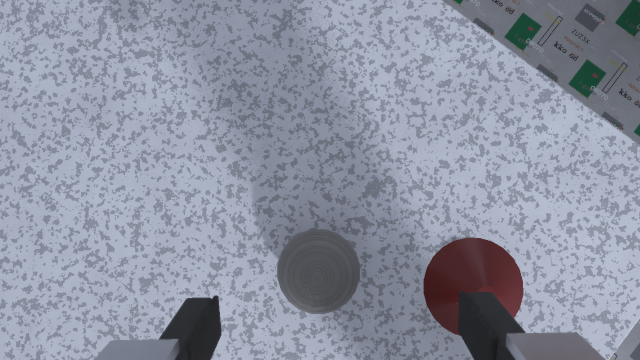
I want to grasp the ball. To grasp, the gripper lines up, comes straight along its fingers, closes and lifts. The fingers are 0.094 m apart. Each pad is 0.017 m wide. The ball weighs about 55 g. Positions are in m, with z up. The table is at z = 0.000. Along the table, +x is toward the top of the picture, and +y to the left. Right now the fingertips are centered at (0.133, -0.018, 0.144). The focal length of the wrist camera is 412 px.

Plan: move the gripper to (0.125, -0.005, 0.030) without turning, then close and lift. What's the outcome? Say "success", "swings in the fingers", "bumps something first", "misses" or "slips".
success

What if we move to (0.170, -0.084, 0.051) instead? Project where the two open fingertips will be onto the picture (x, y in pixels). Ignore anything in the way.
(365, 214) and (517, 210)
